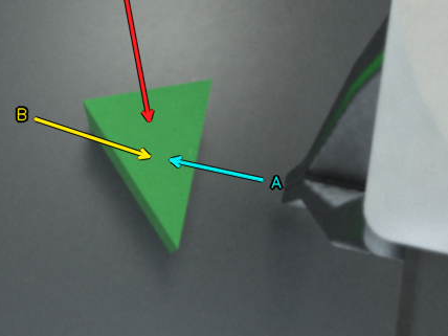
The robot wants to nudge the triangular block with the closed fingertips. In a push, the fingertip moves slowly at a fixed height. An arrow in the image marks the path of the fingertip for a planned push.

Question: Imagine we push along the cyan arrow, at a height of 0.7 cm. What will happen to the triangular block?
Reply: It slides along with almost no turn.
